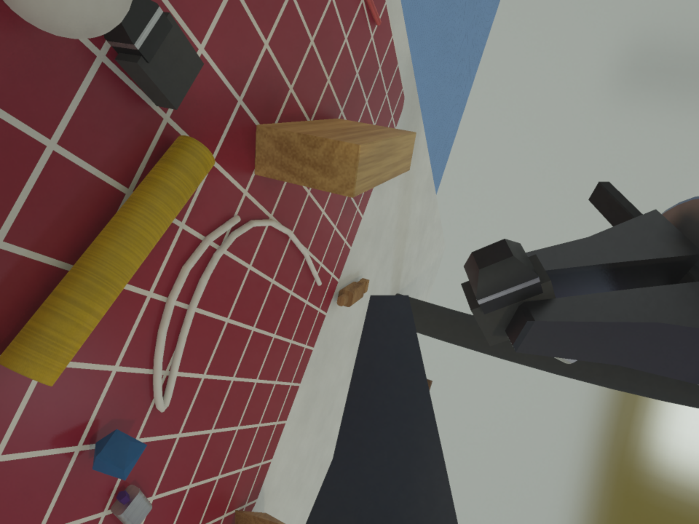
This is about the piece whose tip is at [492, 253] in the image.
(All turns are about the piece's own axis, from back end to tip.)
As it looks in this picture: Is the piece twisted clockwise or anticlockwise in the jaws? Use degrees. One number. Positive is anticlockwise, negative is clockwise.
-3

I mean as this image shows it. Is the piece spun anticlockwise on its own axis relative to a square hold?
No

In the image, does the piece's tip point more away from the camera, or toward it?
Toward

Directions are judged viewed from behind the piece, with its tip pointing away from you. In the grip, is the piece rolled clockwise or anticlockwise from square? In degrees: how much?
Anticlockwise, 3°

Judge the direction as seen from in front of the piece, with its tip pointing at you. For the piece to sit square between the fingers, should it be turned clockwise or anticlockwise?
Anticlockwise
